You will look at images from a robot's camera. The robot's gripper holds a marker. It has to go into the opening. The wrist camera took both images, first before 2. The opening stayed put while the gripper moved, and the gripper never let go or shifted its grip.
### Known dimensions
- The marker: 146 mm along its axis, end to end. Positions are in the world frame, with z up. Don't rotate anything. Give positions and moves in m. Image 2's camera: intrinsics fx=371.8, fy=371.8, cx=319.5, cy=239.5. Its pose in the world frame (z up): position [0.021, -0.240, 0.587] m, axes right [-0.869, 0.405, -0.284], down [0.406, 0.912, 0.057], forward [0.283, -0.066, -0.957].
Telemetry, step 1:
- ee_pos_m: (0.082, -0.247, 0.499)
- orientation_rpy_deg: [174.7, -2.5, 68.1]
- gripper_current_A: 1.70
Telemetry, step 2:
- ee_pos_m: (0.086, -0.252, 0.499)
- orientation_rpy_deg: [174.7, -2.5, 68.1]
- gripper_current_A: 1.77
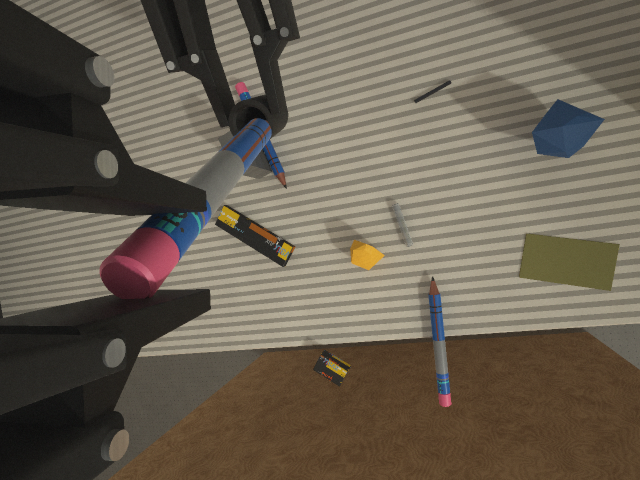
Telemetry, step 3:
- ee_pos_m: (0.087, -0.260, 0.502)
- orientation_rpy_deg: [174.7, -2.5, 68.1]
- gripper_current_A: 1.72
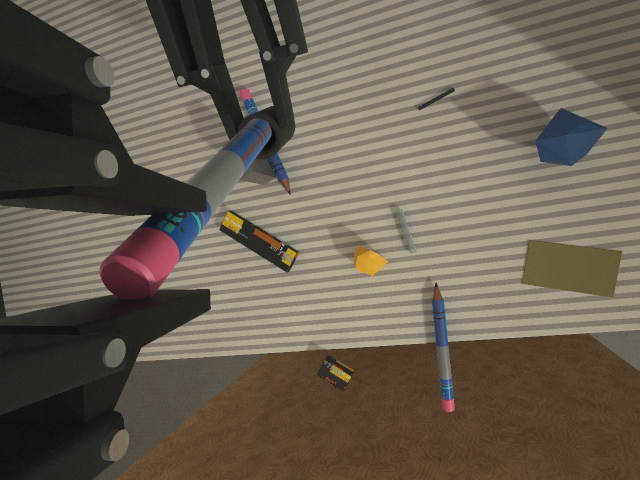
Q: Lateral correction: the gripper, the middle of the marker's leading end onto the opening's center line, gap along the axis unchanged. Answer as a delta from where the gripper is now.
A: (0.012, 0.005, -0.002)

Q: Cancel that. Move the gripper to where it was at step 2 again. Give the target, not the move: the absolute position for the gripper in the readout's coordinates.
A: (0.086, -0.252, 0.499)

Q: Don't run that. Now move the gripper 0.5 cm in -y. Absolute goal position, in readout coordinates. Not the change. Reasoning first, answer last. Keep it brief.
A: Now at (0.087, -0.260, 0.502)
Move by (0.000, -0.005, 0.000)
x: 0.087 + 0.000 = 0.087
y: -0.260 - 0.005 = -0.265
z: 0.502 + 0.000 = 0.502
Final answer: (0.087, -0.265, 0.502)
